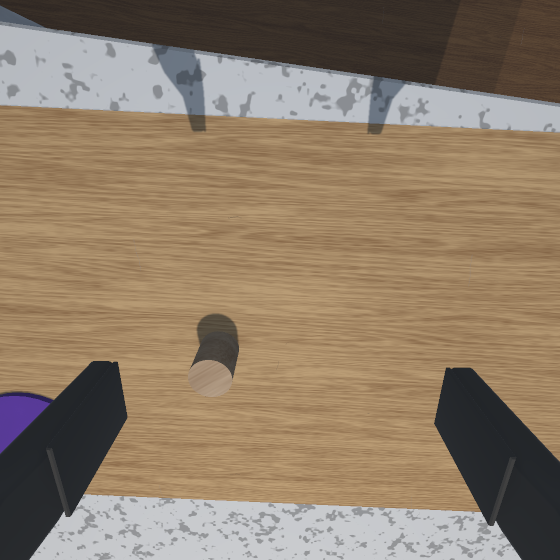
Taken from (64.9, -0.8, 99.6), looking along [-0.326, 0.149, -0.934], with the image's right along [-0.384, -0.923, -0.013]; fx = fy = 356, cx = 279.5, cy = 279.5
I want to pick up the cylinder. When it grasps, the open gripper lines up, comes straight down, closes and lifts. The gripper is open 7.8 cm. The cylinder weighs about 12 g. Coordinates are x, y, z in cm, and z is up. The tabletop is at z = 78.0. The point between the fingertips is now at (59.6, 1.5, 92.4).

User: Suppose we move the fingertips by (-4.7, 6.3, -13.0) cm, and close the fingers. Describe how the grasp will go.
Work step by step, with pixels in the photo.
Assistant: Open fingertips: (162, 346) and (281, 348)
Their height above the table: 1.4 cm
Way in: clear.
The fingers overlap it by 2.1 cm from their tips.
Width at the pads: 2.6 cm
Once gripped, the pads press on it about 5° from head-on.
Weight: about 12 g
Center of mass: (215, 362), 0.8 cm horizontally from the middle of where it's gripped
The pads can hold that.
Answer: It's held firmly, and lifts cleanly.
